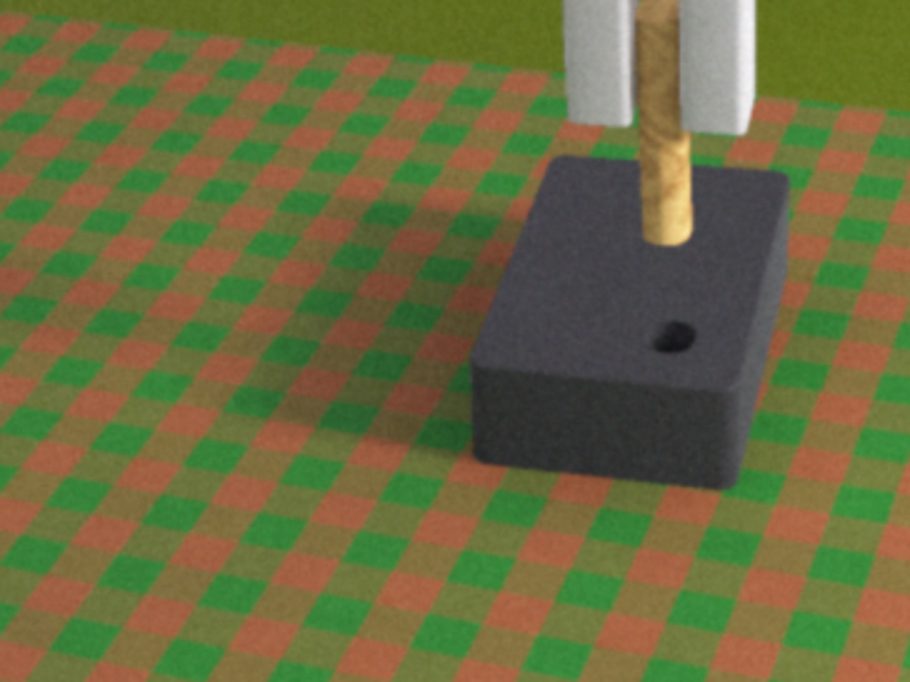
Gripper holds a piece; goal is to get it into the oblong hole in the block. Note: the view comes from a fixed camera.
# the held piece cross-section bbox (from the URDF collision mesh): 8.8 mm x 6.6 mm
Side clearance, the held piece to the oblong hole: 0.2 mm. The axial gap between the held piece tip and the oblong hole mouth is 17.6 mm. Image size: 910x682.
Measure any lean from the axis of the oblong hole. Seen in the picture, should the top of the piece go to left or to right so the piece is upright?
right

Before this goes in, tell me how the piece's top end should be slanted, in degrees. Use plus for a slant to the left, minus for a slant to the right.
-2°

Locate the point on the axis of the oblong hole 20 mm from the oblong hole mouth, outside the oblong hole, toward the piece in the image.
[672, 219]

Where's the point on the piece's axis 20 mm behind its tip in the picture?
[662, 107]

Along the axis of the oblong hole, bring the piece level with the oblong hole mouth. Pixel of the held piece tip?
[666, 334]

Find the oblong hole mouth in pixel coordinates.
[671, 337]

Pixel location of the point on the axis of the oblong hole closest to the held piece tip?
[672, 233]

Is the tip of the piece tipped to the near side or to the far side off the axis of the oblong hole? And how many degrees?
0°

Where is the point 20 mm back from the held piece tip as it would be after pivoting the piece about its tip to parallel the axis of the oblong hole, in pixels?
[668, 107]

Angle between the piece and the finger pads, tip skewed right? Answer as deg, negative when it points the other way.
2

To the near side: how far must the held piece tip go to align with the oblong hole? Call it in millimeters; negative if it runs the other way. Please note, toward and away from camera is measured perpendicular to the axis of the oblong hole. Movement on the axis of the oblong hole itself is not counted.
0.7

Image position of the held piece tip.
[667, 230]
